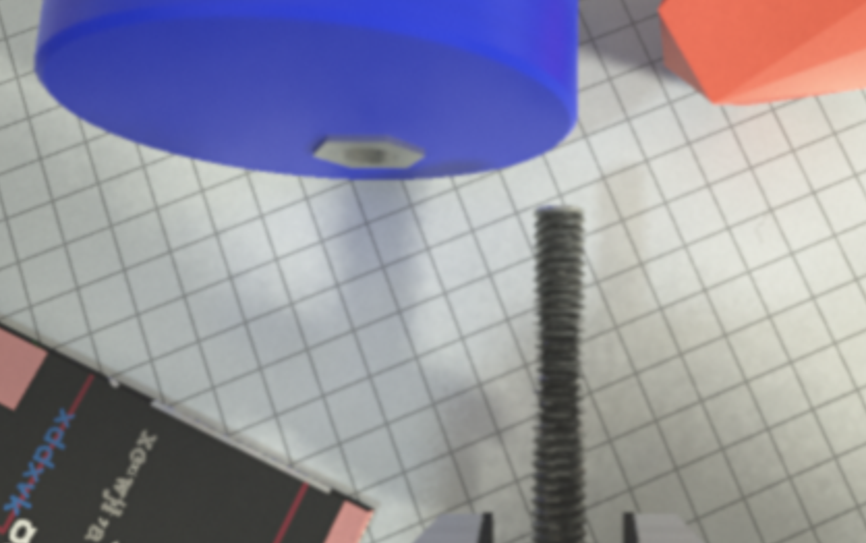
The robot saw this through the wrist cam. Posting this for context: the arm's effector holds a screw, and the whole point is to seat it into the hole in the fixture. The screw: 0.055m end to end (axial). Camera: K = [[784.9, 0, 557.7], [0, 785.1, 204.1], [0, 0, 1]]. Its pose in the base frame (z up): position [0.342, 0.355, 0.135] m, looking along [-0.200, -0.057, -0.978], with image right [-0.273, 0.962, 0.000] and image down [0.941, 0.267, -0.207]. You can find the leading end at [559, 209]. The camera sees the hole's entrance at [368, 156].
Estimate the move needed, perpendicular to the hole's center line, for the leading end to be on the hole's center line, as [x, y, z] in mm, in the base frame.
[7.8, -27.6, 0.2]
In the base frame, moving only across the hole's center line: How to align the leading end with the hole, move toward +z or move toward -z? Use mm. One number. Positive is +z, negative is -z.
0
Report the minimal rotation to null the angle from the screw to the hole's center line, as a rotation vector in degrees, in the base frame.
[0, 0, 0]
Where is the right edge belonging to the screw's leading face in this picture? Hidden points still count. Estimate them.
[585, 210]
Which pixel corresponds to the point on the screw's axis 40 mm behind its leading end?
[559, 494]
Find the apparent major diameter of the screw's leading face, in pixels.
51 px
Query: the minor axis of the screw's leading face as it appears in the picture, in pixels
10 px
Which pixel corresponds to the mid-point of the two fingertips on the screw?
[558, 528]
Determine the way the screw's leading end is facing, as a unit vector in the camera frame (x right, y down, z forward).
[0.00, -0.98, 0.21]
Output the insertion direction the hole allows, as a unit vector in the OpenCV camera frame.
[0.00, -0.98, 0.21]
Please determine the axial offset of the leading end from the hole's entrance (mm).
8 mm
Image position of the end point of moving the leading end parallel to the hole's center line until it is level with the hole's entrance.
[559, 156]
